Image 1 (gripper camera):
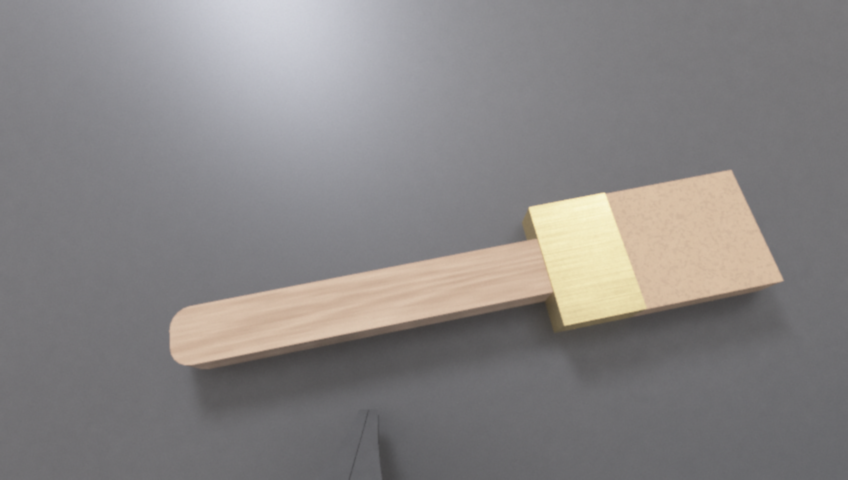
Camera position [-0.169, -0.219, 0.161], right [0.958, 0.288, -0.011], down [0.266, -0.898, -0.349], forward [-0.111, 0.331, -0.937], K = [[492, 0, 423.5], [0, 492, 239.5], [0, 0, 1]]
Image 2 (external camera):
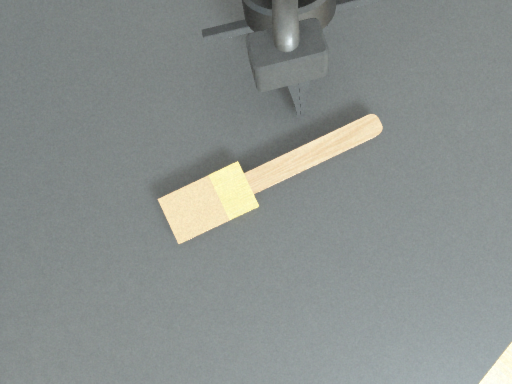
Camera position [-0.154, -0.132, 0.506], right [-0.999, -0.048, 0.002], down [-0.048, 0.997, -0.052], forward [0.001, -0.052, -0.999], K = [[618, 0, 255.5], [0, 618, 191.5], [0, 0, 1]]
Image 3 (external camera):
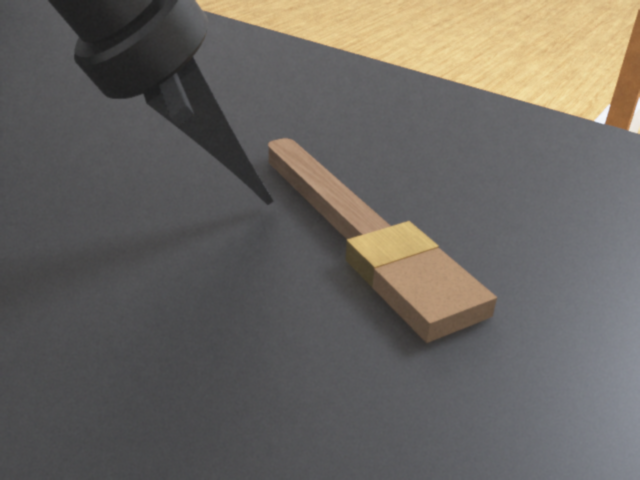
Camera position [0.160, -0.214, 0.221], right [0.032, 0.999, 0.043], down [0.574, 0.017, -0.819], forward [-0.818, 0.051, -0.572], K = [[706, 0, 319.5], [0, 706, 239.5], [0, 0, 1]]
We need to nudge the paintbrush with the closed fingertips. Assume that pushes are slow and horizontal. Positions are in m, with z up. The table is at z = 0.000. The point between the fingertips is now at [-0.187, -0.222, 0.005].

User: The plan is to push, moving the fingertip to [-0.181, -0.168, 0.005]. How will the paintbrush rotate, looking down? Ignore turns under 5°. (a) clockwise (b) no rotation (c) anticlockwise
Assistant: a

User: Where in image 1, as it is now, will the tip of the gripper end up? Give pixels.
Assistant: [437, 255]

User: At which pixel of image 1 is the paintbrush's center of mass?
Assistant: [522, 273]
